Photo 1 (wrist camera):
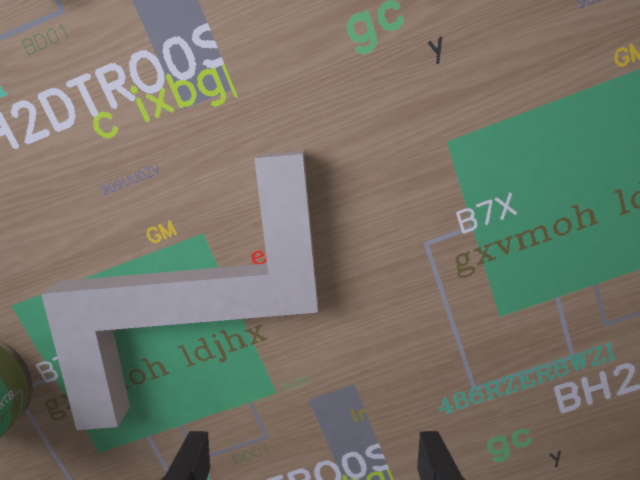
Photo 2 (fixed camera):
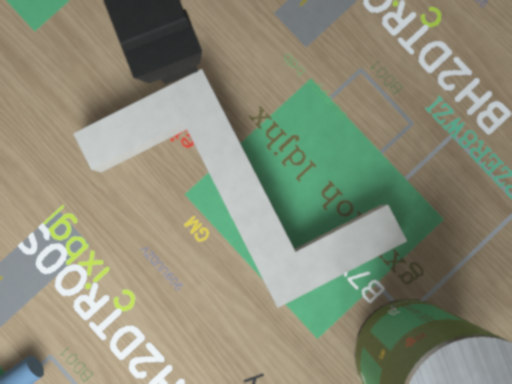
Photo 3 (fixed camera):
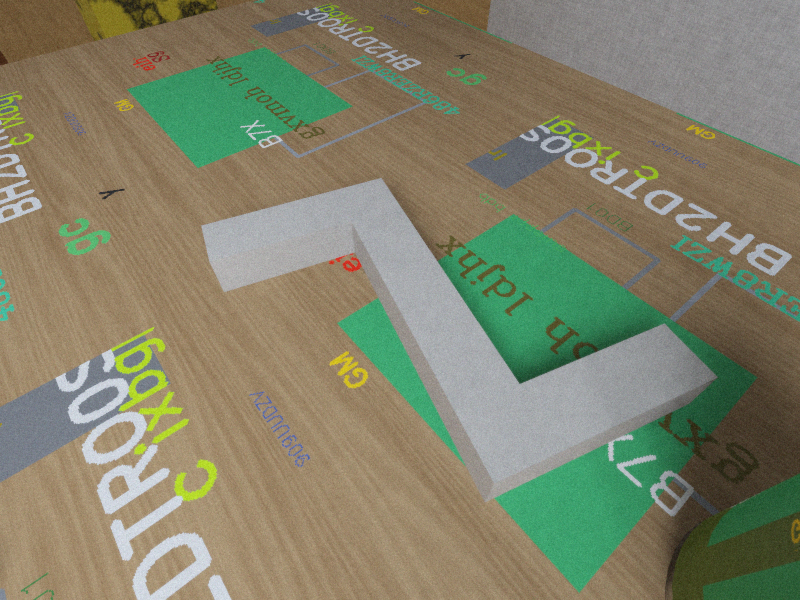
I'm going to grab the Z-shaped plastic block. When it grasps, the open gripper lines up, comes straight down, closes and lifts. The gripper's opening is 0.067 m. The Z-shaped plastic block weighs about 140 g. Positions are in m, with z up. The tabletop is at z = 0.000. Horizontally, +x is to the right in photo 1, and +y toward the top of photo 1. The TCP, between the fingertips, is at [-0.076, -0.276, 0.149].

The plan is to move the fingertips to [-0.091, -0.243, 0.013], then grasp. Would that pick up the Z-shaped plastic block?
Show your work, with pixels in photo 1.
Open fingertips: [231, 238] and [347, 238]
Their height above the table: 0.013 m
Way in: clear.
The fingers overlap it by 0.008 m from their tips.
Width at the pads: 0.026 m
Once gripped, the pads press on it about 5° from head-on.
Weight: about 140 g
Center of mass: [185, 296], 0.073 m horizontally from the middle of where it's gripped
The pads can hold that.
Answer: Yes.
